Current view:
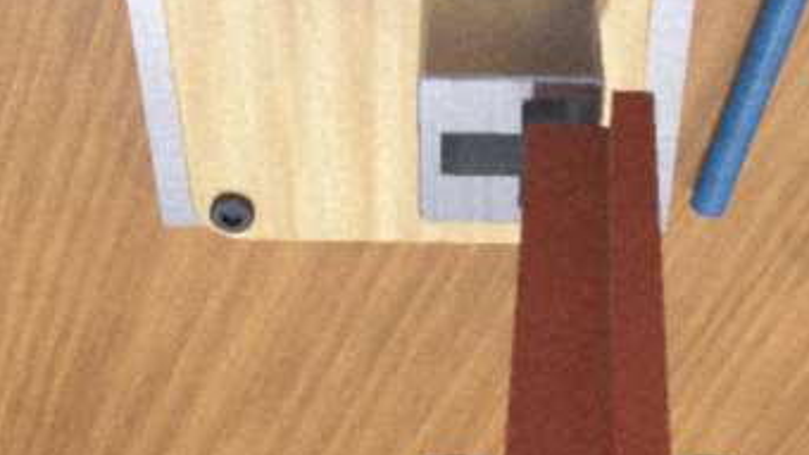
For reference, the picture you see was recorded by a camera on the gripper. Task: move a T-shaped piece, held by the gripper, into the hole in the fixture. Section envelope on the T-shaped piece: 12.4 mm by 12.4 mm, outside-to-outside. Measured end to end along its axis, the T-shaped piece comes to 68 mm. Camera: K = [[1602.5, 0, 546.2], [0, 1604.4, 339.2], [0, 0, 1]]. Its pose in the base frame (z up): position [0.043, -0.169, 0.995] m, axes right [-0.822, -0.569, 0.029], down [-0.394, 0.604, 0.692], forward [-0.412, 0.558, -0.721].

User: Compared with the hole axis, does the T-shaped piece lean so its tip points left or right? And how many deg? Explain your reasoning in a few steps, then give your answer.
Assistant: Tip at (588, 142)
30 mm back along its center line: (585, 327)
If it were straight, that would be at (605, 349)
The difference has a component of 18.8 px left
At about 11.45 px/mm, that's 18.8 / 11.45 = 1.6 mm
Its back end leans asin(1.6 / 30) = 3° that way, so its tip points right
Answer: right, 3°
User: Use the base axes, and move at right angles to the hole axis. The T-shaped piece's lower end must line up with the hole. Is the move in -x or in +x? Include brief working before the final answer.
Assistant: Move right ≈ -8.2 mm, along [-0.80, -0.60, 0.00]
Move away from the camera ≈ 2.7 mm, along [-0.60, 0.80, 0.00]
x: -8.2 × -0.8 + 2.7 × -0.6 = 4.9 mm
Answer: +x
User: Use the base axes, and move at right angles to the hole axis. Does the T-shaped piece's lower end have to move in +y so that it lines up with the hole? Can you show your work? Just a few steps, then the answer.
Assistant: Move right ≈ -8.2 mm, along [-0.80, -0.60, 0.00]
Move away from the camera ≈ 2.7 mm, along [-0.60, 0.80, 0.00]
y: -8.2 × -0.6 + 2.7 × 0.8 = 7.1 mm
Answer: yes
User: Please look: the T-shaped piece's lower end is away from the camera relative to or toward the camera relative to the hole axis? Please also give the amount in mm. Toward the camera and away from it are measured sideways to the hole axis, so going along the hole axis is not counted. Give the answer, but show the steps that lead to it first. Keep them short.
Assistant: Tip at (588, 142), hole at (509, 155)
Gap along the axis ≈ 2.2 mm
Pushed straight in, it lands at (587, 129)
Its miss has a component of 21.4 px toward the camera
Scale that way ≈ 7.84 px/mm
Offset = 21.4 / 7.84 = 2.7 mm
Answer: toward, 2.7 mm
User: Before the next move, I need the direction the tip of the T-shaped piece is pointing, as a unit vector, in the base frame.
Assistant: [-0.10, 0.04, -0.99]
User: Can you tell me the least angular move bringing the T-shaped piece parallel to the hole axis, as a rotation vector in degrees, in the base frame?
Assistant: [-2, -5, 0]
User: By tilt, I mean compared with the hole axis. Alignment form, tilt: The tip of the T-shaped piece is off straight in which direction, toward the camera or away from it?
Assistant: The tip is off straight by 5° away from the camera.
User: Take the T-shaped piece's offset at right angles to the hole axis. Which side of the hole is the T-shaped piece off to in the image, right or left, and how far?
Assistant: Right, 8.2 mm
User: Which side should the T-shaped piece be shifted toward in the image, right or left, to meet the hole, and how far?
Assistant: Left, 8.2 mm
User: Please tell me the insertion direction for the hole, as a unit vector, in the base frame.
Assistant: [0.00, 0.00, -1.00]
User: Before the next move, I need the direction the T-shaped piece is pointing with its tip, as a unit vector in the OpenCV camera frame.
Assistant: [0.03, -0.63, 0.78]
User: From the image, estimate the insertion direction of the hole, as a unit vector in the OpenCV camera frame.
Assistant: [-0.03, -0.69, 0.72]
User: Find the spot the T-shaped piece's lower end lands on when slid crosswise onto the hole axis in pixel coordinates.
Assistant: (509, 168)
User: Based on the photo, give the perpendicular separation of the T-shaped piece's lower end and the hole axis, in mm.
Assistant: 8.6 mm
